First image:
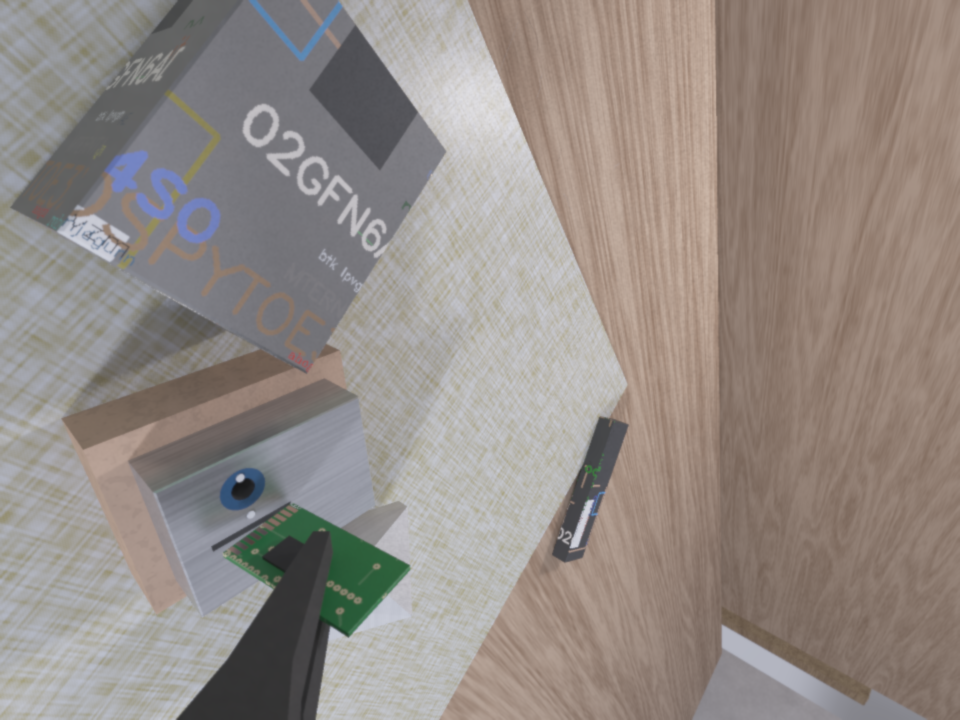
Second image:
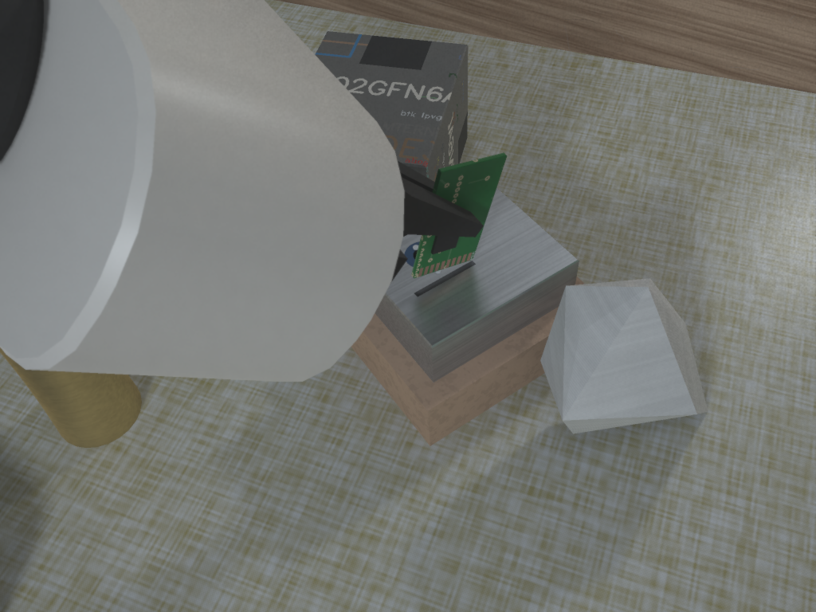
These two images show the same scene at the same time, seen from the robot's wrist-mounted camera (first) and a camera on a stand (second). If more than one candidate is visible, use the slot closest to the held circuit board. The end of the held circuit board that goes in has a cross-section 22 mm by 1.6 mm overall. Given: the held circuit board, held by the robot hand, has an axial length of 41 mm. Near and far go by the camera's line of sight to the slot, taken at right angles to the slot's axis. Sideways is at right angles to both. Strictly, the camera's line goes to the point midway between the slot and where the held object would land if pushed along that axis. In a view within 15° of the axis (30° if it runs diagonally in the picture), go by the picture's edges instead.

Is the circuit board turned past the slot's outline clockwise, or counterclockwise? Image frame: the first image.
clockwise
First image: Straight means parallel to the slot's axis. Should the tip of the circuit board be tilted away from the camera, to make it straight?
Yes
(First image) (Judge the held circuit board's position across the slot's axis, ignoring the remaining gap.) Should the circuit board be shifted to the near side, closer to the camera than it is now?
No
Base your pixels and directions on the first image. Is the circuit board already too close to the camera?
Yes
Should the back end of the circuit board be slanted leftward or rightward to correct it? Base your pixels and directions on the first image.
It should be slanted leftward.
